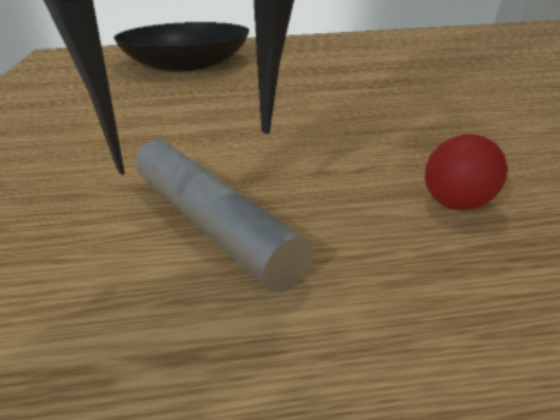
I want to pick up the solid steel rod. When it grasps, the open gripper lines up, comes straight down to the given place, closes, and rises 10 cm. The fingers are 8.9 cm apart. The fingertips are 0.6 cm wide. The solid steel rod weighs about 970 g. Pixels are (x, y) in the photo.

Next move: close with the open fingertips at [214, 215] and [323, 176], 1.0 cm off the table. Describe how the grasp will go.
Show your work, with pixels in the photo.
Way in: a finger hits the solid steel rod at [209, 183].
Answer: A finger hits the solid steel rod on the way in.
